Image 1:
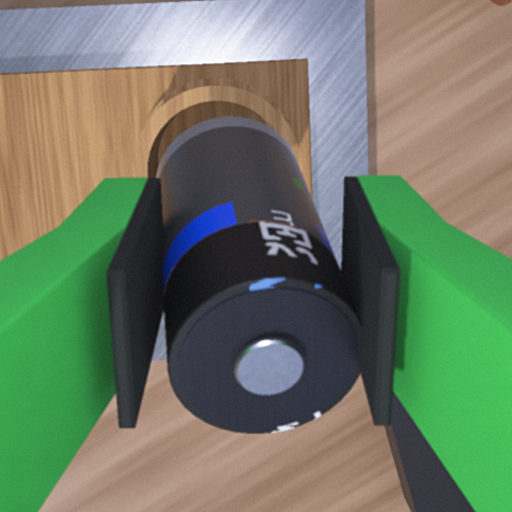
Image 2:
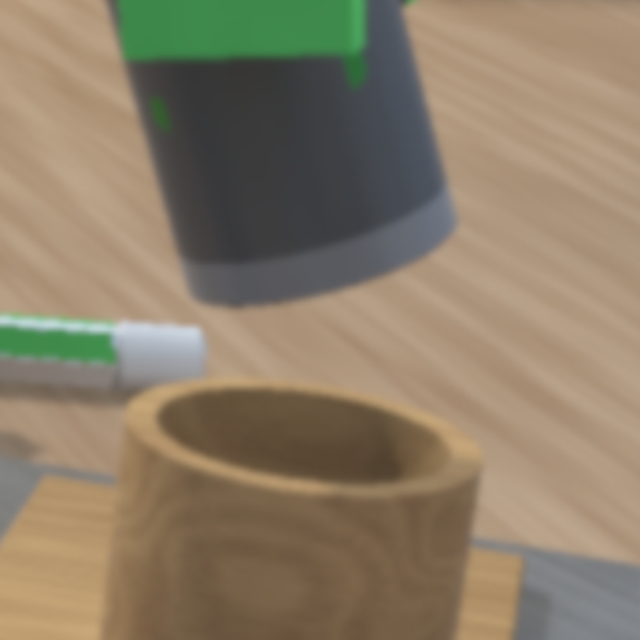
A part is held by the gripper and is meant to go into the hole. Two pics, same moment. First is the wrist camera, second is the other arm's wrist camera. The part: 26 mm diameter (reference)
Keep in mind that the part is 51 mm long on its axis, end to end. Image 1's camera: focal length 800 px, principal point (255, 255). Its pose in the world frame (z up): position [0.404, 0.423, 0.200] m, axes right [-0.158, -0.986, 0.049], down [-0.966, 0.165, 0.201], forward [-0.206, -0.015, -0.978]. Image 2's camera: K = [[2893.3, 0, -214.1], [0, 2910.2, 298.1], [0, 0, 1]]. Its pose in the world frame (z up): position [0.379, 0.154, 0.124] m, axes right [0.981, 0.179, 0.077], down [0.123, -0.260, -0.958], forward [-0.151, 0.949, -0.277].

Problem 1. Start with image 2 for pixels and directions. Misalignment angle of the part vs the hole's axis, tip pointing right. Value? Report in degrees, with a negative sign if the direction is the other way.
21.7

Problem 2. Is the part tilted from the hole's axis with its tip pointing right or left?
Right

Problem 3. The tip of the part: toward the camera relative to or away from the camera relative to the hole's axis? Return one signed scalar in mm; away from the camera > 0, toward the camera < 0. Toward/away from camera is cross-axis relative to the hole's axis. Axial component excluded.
-1.8

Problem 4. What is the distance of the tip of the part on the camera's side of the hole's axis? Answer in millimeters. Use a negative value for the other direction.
1.8

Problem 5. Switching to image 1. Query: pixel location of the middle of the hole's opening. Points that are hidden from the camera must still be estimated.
(217, 172)

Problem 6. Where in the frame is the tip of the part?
(228, 182)

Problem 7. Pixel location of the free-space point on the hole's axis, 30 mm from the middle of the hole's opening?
(218, 190)

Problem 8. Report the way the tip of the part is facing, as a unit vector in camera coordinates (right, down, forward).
[-0.13, -0.54, 0.83]

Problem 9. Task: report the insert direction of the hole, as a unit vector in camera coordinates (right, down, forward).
[-0.05, -0.20, 0.98]

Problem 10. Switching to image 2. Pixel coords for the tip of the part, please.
(322, 258)

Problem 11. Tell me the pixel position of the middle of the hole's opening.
(302, 433)

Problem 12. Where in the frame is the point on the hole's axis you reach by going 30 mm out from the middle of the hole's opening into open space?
(342, 130)

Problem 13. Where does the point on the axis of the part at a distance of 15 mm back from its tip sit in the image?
(281, 108)

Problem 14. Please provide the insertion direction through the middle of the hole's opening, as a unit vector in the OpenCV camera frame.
[-0.08, 0.96, 0.28]

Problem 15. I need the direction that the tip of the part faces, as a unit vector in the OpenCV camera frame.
[0.30, 0.93, 0.23]

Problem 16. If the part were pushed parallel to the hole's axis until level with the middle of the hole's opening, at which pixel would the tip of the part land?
(298, 438)

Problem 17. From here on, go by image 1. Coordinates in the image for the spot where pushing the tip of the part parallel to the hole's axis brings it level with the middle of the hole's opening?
(226, 172)
